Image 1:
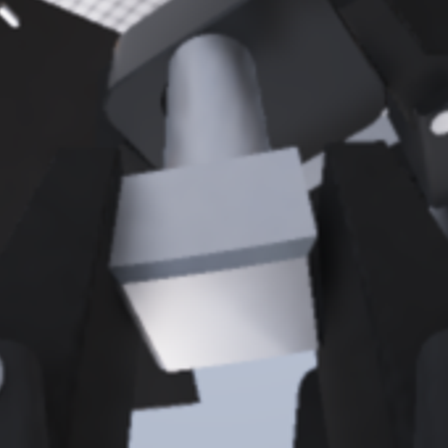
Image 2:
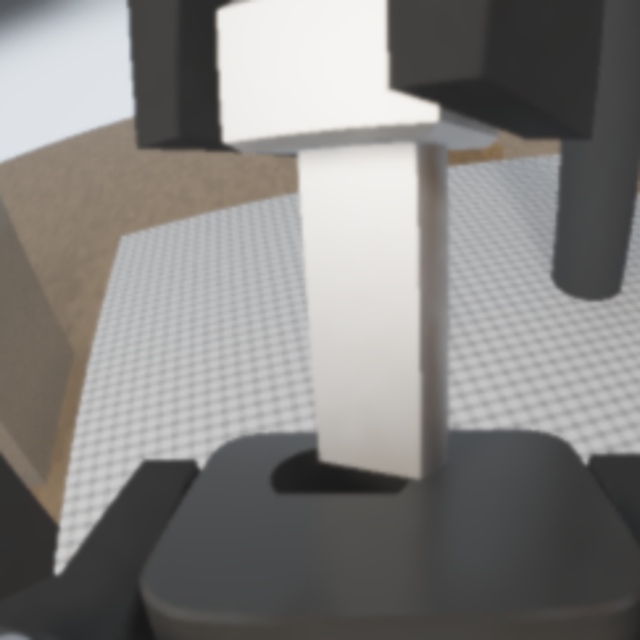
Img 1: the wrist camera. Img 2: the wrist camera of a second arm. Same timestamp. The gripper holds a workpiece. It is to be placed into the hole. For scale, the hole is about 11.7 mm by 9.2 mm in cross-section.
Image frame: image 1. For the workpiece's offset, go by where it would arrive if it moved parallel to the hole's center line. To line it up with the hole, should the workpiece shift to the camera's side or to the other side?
the other side

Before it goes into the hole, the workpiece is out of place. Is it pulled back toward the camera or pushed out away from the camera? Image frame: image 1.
Pulled back

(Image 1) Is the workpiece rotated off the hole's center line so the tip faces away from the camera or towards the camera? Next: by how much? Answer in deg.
1° towards

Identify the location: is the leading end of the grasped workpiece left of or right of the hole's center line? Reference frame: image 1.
right

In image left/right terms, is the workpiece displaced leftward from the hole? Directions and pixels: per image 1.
No

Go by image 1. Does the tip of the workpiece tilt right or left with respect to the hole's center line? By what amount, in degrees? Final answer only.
0°

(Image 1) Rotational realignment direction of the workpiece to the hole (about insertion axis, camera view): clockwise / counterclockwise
counterclockwise

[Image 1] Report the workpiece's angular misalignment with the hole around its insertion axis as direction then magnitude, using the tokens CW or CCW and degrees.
CW 24

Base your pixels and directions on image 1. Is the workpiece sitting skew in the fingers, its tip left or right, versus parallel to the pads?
left
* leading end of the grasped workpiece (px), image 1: (211, 72)
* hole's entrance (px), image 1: (204, 102)
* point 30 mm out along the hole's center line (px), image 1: (213, 278)
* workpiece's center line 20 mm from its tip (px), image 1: (219, 176)
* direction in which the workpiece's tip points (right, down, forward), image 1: [-0.04, -0.58, 0.81]
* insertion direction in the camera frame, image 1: [-0.04, -0.56, 0.83]
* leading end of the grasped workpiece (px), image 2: (384, 453)
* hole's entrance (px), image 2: (340, 474)
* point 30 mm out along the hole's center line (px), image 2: (325, 91)
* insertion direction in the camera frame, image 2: [0.02, 0.93, 0.38]
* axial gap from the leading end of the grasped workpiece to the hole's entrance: 0 mm
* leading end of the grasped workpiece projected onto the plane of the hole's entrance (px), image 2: (384, 455)
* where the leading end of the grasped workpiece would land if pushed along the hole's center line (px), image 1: (211, 71)
